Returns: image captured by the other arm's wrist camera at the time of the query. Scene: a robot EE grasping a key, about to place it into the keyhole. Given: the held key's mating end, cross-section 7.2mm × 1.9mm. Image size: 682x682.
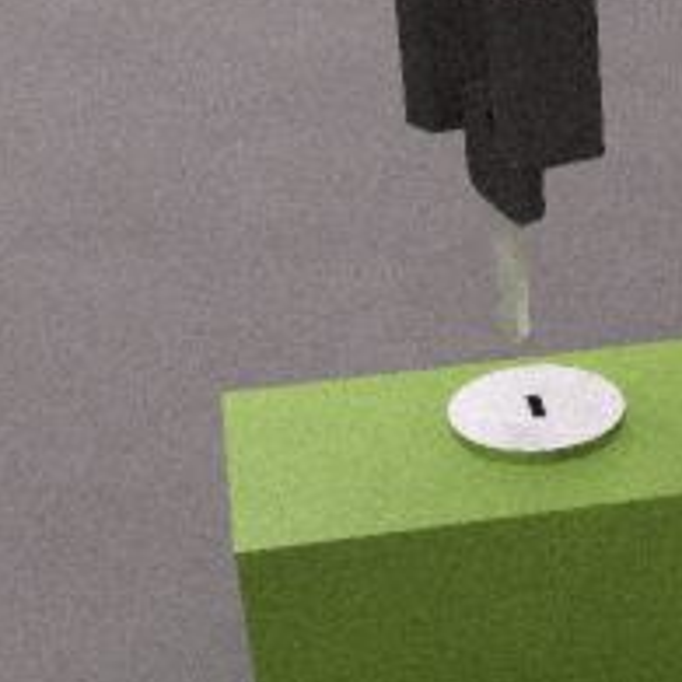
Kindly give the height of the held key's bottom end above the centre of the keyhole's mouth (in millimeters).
5.2
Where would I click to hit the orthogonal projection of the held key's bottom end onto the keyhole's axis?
(534, 377)
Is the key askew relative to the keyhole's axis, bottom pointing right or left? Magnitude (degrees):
0.7° left
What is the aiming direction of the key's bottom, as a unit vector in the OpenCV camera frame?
[-0.02, 0.77, 0.64]
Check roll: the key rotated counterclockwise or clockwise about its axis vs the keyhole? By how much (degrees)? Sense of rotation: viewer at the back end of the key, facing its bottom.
Unclear from this view: somewhere between 4.0° counterclockwise and 40.0° counterclockwise. I'd look again from closer, or from another side.
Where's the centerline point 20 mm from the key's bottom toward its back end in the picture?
(507, 231)
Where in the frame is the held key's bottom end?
(513, 339)
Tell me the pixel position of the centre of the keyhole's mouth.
(536, 406)
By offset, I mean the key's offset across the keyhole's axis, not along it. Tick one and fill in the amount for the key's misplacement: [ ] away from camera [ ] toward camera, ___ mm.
Away from camera, 13.2 mm
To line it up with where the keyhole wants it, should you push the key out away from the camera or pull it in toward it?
Pull in
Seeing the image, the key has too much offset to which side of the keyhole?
The left
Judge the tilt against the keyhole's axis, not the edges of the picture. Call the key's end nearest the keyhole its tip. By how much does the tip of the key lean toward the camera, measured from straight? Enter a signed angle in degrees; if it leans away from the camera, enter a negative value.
-7.0°
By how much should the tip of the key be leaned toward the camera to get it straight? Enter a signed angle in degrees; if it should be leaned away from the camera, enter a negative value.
7.0°
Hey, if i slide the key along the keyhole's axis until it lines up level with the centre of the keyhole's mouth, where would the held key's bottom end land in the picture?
(515, 368)
